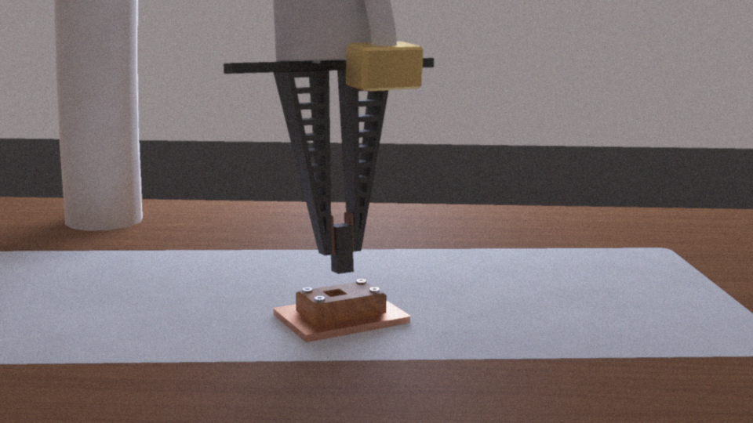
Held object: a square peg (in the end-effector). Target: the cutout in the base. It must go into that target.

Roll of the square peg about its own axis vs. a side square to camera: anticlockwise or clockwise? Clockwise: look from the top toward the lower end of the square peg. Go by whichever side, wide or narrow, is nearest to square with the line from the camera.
Anticlockwise
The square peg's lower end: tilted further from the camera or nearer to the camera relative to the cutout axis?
Nearer
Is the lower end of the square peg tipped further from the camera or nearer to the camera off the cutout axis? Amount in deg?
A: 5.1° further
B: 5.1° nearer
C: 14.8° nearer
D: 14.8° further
B
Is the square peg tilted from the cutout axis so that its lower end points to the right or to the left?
Right
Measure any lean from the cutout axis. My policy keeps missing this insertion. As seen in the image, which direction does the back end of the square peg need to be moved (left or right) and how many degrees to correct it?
Right, 2.0 degrees
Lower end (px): (342, 271)
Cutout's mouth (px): (335, 292)
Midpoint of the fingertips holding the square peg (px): (340, 252)
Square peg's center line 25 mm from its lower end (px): (341, 230)
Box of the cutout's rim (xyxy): [322, 288, 347, 296]
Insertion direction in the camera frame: [-0.01, 0.97, 0.25]
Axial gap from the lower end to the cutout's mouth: 12.7 mm
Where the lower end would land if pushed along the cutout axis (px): (342, 291)
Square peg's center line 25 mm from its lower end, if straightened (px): (342, 231)
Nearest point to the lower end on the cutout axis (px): (334, 272)
